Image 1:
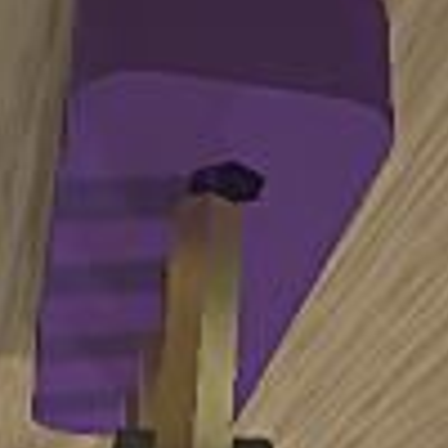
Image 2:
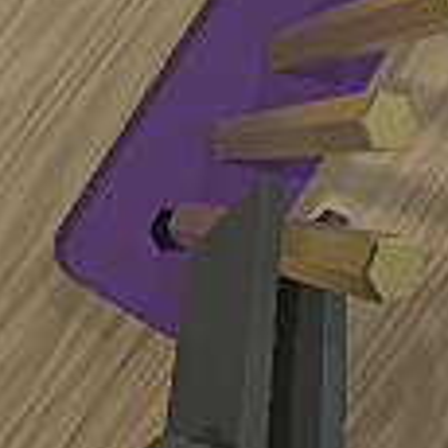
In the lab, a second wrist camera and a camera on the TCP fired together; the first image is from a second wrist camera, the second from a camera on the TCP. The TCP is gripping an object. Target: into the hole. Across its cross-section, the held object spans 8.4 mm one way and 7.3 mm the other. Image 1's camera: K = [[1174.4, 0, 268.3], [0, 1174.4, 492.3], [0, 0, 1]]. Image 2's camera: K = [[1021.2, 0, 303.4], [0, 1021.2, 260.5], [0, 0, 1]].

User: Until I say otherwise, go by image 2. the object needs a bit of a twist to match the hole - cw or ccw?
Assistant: cw
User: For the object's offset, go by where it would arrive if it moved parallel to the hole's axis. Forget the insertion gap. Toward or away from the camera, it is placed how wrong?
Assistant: Too far away from the camera
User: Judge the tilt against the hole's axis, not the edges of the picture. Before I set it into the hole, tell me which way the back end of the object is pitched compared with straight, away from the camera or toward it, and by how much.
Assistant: Away from the camera by 3°
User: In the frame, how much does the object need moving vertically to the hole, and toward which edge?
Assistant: 1.7 mm, toward the bottom edge
